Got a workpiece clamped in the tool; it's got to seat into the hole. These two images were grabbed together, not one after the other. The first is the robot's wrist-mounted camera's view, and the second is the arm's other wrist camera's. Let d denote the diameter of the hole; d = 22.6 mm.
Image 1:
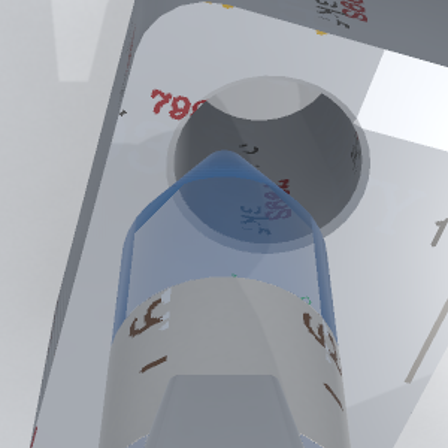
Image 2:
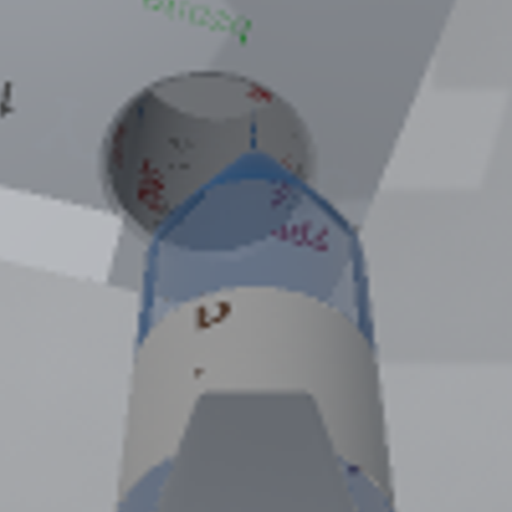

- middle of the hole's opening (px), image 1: [268, 169]
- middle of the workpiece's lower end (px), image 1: [224, 170]
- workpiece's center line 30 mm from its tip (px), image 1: [224, 326]
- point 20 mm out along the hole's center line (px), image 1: [273, 266]
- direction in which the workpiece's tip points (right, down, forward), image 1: [0.00, -0.63, 0.78]
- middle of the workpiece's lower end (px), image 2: [255, 172]
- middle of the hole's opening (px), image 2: [208, 172]
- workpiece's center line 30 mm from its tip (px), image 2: [255, 339]
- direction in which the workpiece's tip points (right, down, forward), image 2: [0.00, -0.63, 0.78]
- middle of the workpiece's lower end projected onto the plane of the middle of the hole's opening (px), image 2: [255, 172]
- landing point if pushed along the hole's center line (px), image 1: [224, 169]
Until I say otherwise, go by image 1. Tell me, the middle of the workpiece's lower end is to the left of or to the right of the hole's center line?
left
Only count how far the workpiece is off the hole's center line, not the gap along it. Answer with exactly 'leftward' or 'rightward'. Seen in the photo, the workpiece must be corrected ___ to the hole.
rightward
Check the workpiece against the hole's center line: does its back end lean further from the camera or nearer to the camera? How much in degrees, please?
0°
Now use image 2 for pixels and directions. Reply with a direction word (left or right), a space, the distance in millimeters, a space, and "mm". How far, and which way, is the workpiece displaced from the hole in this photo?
right 5.2 mm
